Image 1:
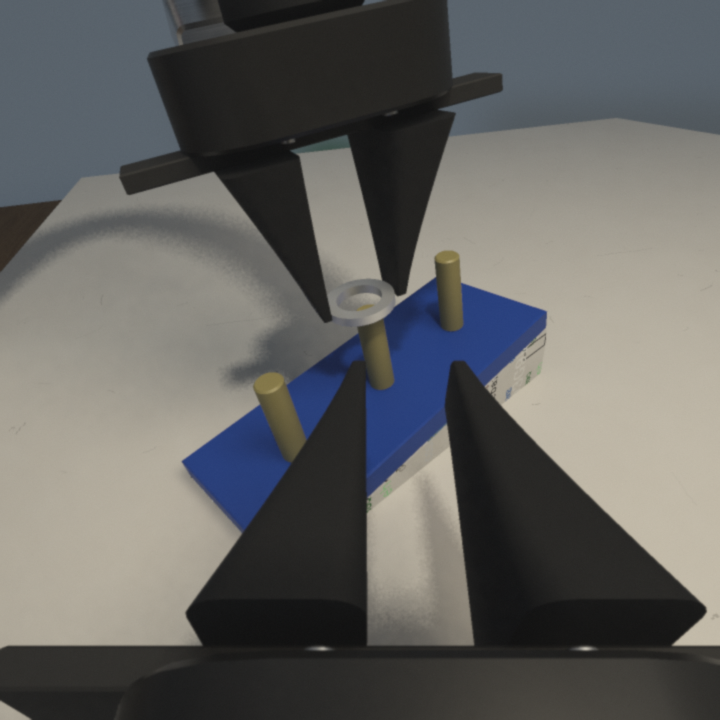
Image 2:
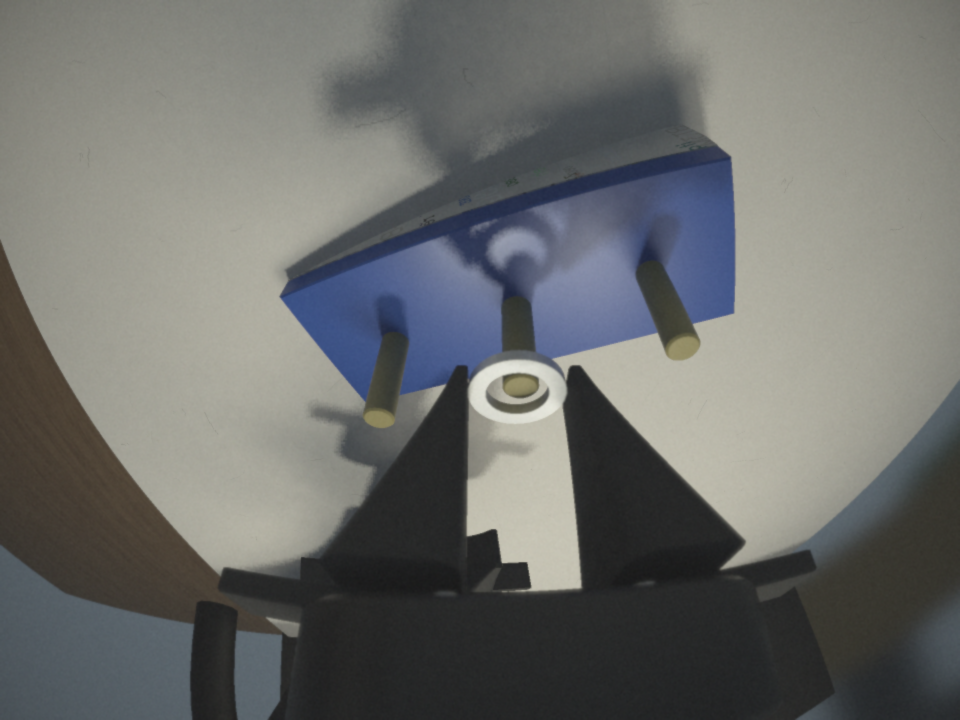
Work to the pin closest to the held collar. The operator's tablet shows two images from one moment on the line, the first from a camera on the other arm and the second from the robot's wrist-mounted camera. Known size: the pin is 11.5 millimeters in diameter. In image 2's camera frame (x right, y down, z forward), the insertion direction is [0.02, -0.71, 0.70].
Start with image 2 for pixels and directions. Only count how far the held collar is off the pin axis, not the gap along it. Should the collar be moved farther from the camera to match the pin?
Yes
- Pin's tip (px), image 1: [367, 311]
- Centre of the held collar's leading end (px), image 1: [360, 305]
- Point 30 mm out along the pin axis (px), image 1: [354, 245]
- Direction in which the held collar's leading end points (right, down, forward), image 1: [0.17, 0.76, 0.62]
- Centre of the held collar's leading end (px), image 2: [517, 384]
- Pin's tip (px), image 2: [520, 388]
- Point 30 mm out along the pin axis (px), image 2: [524, 472]
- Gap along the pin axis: 1.4 mm
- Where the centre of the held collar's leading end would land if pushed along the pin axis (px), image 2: [516, 380]
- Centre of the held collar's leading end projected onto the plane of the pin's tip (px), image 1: [361, 308]
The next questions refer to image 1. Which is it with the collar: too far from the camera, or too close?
Too far from the camera, 2.9 mm.
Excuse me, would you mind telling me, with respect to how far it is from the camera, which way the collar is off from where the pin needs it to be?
Too far from the camera
